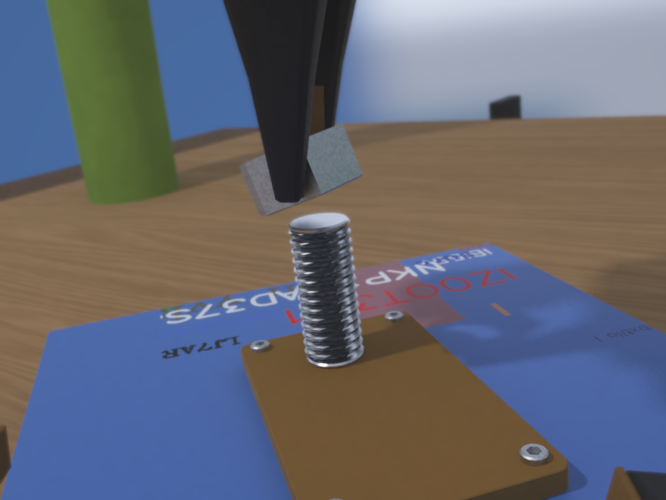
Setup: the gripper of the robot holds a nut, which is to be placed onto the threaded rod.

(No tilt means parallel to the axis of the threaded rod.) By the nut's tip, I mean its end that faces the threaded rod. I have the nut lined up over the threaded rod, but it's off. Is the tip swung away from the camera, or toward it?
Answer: Toward the camera.
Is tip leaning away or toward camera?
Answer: toward
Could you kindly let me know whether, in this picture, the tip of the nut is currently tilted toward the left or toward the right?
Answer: The tip is tilted toward the right.
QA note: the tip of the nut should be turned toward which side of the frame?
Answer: Left
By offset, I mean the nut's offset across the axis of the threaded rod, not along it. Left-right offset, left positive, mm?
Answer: 1.3 mm
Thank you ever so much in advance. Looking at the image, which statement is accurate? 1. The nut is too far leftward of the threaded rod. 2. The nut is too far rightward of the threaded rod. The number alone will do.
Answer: 1
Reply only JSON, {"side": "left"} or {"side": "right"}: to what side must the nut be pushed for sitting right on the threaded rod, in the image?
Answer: {"side": "right"}
